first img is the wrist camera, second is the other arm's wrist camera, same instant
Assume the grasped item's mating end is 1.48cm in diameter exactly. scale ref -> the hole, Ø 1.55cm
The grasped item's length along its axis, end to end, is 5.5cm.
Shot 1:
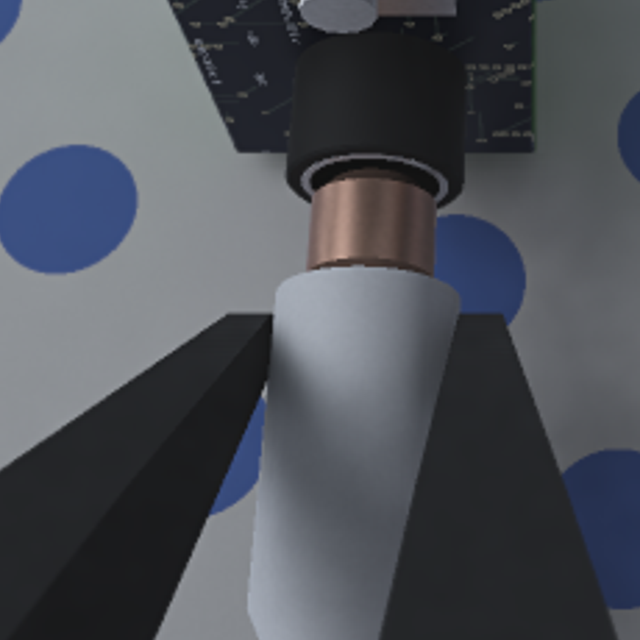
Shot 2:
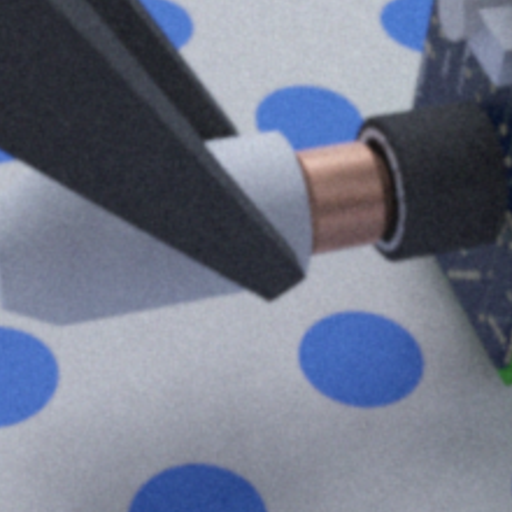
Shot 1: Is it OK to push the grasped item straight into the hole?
Yes. It's lined up and straight, so guide it straight in.
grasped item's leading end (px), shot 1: [375, 186]
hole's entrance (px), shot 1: [375, 185]
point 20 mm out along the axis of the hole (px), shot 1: [365, 347]
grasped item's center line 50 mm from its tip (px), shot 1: [349, 632]
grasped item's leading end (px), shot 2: [378, 191]
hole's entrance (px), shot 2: [379, 190]
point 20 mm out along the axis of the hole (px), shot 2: [245, 213]
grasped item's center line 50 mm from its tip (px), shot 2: [29, 252]
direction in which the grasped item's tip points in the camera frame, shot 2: [0.93, -0.20, 0.29]
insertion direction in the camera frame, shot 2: [0.93, -0.20, 0.29]
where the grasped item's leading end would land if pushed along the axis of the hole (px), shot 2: [379, 191]
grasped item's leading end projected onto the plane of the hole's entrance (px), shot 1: [375, 185]
